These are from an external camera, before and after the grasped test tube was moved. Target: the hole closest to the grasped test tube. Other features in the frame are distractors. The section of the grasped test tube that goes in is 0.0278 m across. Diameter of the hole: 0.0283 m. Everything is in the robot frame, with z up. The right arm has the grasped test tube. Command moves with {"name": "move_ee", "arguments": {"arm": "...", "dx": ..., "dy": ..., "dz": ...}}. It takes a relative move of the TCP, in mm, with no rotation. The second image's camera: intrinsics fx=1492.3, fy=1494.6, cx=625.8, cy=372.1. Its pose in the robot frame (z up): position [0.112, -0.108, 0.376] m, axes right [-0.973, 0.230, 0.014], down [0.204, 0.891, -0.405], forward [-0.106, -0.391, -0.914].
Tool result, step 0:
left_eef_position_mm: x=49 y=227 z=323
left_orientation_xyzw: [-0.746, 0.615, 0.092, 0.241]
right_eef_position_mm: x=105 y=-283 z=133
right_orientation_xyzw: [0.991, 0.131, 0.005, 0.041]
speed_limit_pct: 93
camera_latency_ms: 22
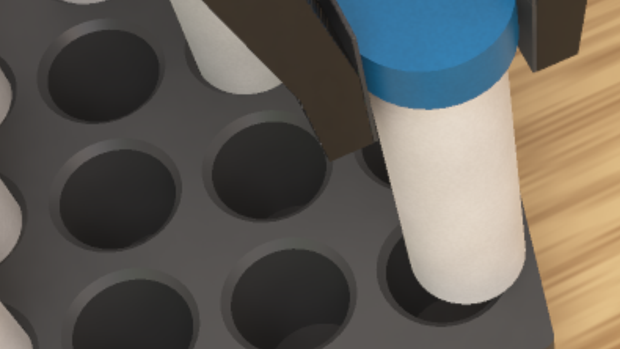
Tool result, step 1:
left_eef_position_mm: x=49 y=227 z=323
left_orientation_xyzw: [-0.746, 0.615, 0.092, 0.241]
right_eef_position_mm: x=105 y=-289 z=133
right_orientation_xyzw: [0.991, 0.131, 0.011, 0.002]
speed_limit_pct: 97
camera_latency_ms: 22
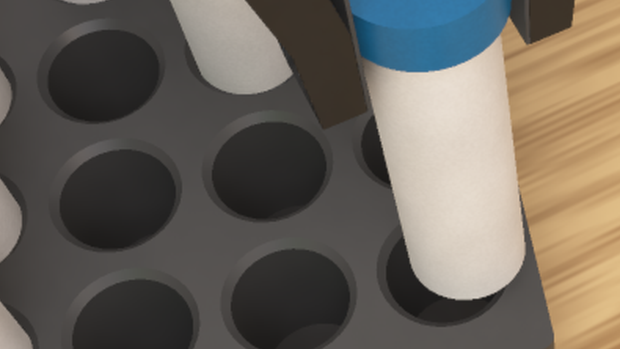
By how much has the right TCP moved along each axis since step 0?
x=0 y=-6 z=0
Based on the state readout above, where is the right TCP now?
x=105 y=-289 z=133
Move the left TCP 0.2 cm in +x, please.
{"name": "move_ee", "arguments": {"arm": "left", "dx": 2, "dy": 0, "dz": 0}}
